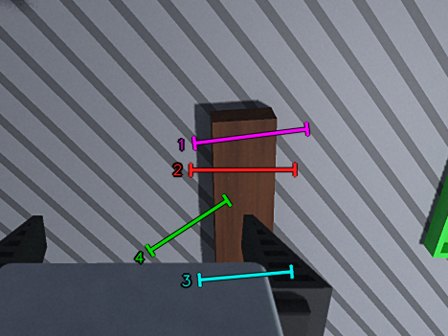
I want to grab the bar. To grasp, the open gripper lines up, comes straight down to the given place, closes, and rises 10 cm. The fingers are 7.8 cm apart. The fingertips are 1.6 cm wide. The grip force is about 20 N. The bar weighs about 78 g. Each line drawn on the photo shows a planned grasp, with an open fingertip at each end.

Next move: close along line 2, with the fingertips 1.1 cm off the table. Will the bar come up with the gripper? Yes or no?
Yes
